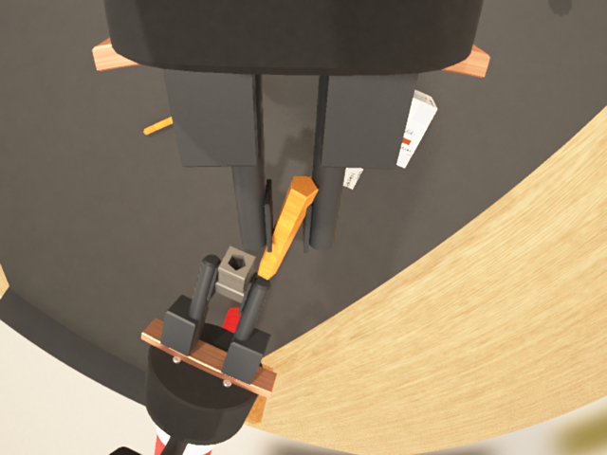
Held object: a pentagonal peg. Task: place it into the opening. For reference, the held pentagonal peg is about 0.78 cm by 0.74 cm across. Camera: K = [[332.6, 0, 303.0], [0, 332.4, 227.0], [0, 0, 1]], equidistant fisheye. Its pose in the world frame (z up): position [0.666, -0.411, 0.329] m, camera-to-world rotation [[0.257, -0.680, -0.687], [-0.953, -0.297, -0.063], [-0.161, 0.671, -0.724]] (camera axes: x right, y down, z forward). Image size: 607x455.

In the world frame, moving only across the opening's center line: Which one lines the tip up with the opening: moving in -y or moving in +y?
+y

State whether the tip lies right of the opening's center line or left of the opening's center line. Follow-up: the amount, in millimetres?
14 mm right

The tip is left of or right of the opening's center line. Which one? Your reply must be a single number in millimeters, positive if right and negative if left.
14

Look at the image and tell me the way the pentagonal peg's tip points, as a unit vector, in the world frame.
[-0.97, 0.05, -0.25]

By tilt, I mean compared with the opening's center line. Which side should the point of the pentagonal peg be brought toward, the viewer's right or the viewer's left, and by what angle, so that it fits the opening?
The viewer's right, 3°

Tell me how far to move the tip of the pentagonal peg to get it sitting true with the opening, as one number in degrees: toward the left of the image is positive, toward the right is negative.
-3°

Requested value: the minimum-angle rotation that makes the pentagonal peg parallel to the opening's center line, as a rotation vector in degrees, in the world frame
[-1, 0, 3]

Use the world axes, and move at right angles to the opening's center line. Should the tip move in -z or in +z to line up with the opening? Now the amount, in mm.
5 mm -z

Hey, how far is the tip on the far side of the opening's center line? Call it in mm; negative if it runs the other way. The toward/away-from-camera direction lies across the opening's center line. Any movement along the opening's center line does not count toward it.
-7

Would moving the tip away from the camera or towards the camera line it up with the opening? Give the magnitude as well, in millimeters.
7 mm away

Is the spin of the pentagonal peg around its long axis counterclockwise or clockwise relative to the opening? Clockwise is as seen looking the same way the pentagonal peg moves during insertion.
Counterclockwise

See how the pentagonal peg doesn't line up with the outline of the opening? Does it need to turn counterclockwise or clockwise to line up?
clockwise

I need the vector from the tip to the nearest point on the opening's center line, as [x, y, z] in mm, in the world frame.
[1.3, 14.7, -5.1]
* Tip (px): (266, 271)
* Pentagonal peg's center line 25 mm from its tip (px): (276, 247)
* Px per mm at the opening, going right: 2.1
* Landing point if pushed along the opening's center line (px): (263, 281)
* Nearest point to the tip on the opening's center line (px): (238, 251)
